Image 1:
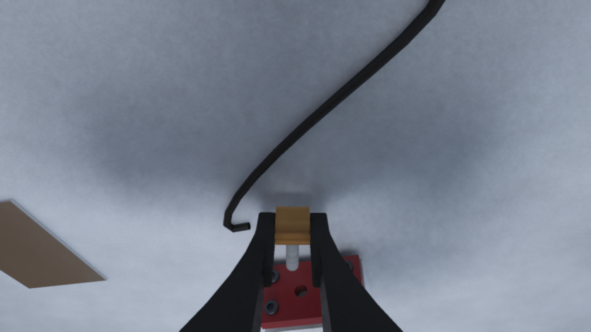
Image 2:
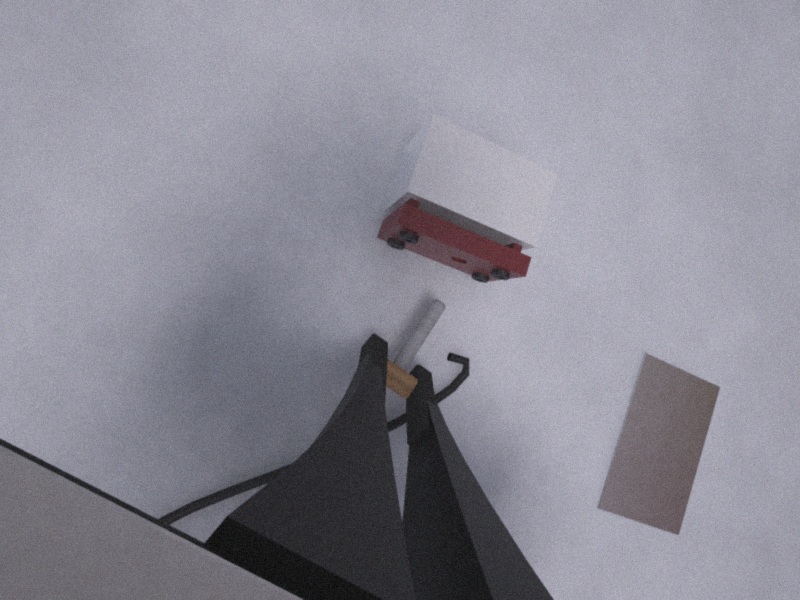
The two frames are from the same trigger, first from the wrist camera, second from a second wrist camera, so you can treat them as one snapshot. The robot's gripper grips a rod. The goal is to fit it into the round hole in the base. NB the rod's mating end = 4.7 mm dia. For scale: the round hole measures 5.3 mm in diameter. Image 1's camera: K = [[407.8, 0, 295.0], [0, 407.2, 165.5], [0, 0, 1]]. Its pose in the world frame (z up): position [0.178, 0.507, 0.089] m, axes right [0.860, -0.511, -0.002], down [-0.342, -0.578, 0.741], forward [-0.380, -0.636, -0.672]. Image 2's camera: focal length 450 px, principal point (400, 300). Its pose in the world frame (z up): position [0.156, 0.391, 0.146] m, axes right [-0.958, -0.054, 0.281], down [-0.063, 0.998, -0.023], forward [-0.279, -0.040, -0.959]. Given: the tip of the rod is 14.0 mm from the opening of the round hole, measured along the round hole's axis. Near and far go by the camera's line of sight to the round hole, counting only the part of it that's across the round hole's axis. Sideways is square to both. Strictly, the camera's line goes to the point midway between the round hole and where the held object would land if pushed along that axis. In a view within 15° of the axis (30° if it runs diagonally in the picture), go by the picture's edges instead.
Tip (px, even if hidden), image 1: (292, 266)
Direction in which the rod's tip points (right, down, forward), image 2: [0.54, -0.82, 0.18]
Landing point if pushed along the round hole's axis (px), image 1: (301, 282)
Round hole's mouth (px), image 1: (300, 290)
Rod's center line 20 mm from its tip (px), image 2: (406, 355)
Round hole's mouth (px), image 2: (458, 260)
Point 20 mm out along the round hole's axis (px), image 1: (287, 267)
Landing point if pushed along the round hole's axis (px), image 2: (453, 261)
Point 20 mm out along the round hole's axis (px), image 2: (439, 321)

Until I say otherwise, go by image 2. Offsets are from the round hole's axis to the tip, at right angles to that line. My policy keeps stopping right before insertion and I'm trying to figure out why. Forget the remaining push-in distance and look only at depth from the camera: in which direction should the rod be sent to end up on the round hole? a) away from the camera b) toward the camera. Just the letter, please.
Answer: b

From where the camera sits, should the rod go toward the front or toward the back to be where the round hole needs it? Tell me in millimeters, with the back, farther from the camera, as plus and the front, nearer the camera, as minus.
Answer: -3 mm

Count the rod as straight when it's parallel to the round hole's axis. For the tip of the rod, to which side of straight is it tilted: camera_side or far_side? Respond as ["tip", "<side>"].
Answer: ["tip", "far_side"]

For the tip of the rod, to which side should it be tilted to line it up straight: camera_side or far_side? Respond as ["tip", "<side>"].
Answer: ["tip", "camera_side"]

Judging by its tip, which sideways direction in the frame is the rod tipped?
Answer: Right

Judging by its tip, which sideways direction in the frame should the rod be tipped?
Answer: Left
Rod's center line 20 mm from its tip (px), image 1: (292, 238)
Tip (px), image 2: (440, 302)
